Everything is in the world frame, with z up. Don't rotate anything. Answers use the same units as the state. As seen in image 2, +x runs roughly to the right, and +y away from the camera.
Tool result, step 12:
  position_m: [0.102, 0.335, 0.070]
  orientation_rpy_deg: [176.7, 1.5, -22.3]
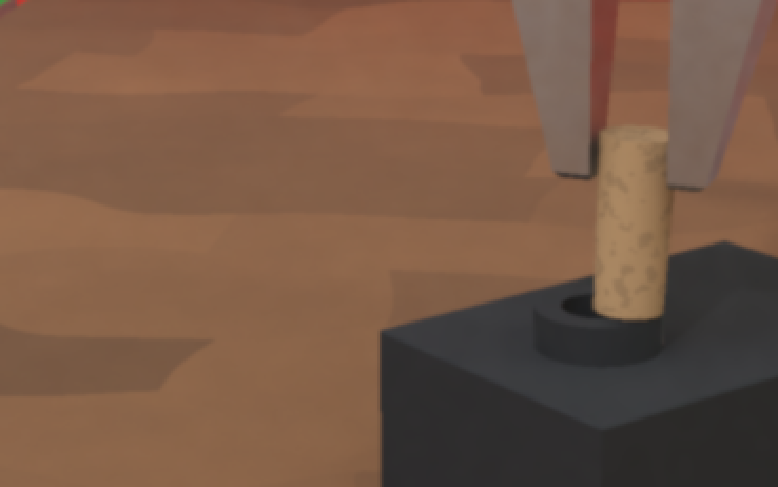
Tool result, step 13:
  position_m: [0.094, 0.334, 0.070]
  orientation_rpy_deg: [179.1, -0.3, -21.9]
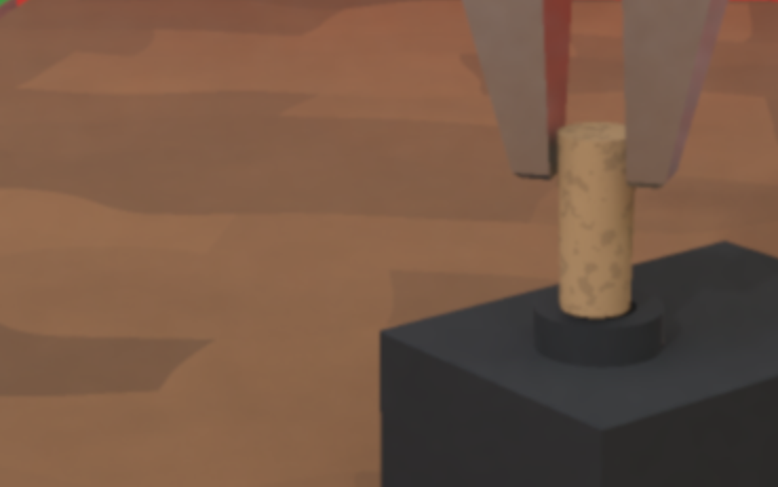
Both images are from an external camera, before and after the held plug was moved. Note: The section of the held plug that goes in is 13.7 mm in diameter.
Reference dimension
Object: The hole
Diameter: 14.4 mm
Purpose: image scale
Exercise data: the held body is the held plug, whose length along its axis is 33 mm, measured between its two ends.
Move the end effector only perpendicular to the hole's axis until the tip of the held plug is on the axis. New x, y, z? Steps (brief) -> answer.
Now at [0.094, 0.334, 0.070]
Move by [0.001, 0.004, 0.000]
x: 0.094 + 0.001 = 0.095
y: 0.334 + 0.004 = 0.338
z: 0.070 + 0.000 = 0.070
Answer: [0.095, 0.338, 0.070]

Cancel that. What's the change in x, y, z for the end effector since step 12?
[-0.008, -0.001, 0.000]
